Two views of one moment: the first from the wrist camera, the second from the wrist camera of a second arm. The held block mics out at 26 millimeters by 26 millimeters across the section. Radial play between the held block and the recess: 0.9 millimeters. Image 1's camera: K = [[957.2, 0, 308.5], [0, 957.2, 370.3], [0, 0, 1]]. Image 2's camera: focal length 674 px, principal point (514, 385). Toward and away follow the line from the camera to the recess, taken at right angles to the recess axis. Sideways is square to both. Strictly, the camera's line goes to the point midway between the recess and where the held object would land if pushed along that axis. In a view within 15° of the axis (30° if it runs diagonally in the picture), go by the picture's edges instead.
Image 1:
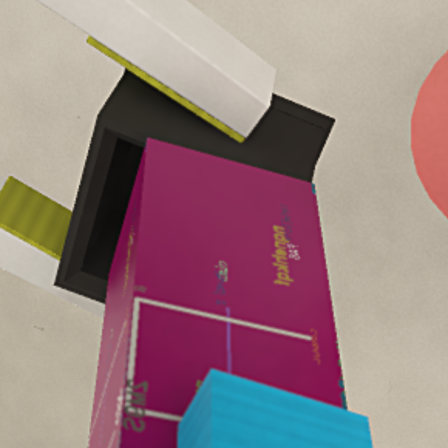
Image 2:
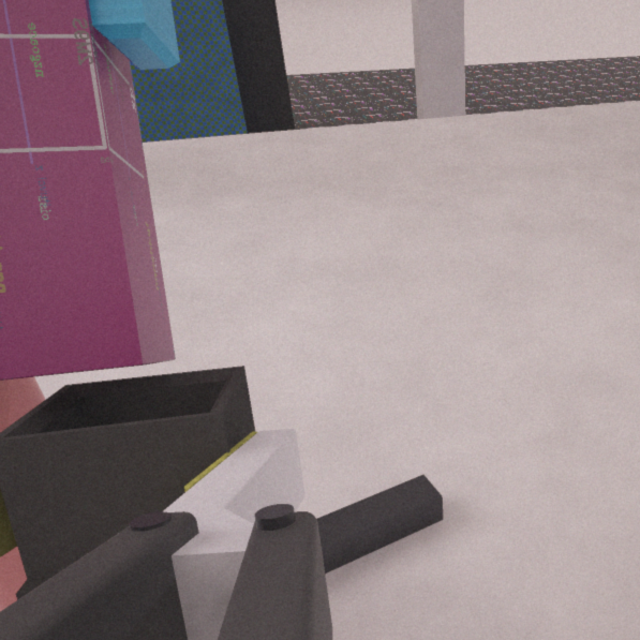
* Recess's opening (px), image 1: (174, 244)
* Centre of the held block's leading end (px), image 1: (208, 229)
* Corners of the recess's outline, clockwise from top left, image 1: (114, 143), (280, 208), (227, 332), (77, 277)
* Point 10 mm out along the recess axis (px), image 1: (161, 277)
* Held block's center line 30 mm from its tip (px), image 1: (208, 357)
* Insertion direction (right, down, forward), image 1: [0.11, -0.63, 0.77]
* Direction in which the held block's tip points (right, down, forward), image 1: [-0.08, -0.69, 0.72]
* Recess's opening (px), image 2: (136, 397)
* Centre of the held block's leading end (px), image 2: (85, 370)
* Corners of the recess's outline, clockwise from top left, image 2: (21, 431), (78, 387), (225, 371), (203, 410)
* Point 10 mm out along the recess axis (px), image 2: (125, 346)
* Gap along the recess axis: 5.3 mm
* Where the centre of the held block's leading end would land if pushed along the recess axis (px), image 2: (92, 397)
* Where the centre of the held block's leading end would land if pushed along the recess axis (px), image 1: (214, 212)

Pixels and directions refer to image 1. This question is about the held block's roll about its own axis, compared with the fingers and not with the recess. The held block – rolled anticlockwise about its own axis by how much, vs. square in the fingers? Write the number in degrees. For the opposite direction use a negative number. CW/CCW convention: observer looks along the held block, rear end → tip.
7

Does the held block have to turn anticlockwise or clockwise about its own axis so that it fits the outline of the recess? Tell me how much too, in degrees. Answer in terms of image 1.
Clockwise, 1°

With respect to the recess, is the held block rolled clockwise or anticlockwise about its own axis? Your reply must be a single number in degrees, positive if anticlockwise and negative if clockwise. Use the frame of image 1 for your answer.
1

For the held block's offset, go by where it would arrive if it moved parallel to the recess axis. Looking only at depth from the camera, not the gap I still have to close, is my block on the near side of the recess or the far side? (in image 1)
It's on the near side.

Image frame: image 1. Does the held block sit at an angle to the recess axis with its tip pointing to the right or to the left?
Left

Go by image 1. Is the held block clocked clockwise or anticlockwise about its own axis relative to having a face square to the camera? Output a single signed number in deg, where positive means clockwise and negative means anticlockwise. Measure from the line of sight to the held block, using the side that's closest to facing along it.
16

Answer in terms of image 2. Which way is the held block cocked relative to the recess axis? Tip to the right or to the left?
Left

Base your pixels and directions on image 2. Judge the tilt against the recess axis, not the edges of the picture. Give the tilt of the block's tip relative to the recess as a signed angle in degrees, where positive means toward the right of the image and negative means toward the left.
-3°
